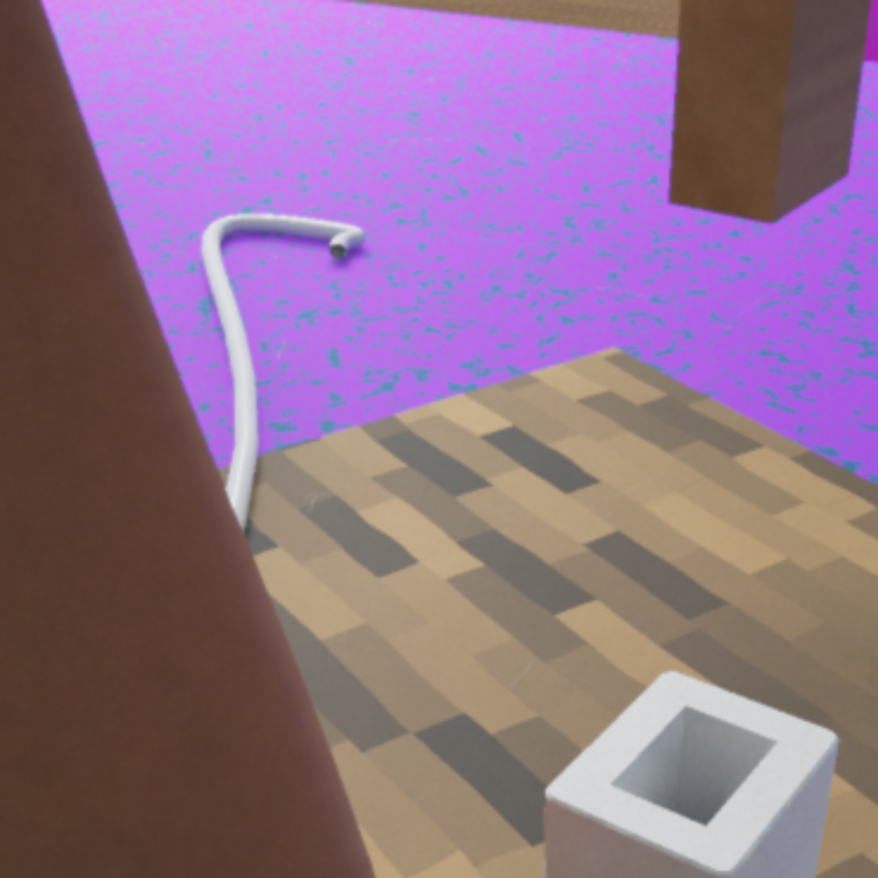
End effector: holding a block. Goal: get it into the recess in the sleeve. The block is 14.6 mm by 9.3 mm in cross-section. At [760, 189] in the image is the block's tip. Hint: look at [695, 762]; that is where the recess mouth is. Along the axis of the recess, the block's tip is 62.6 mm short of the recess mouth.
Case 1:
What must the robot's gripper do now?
Shift the block 1 mm farther from the camera. Then slide it straight in.
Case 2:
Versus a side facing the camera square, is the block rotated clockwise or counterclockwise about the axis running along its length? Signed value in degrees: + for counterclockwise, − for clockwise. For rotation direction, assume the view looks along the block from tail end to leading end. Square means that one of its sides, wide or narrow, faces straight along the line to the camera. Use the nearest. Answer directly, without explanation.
-24
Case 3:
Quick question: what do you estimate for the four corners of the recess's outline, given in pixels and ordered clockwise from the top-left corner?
[685, 705], [778, 741], [706, 827], [609, 784]
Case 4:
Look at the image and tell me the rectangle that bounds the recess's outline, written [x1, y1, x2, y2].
[609, 705, 778, 827]
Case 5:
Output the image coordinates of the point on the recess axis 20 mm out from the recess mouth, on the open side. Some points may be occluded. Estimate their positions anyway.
[710, 609]
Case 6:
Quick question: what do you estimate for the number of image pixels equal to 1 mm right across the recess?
9.4
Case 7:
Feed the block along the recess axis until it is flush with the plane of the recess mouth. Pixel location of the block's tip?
[700, 768]
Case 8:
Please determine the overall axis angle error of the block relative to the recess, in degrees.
0°
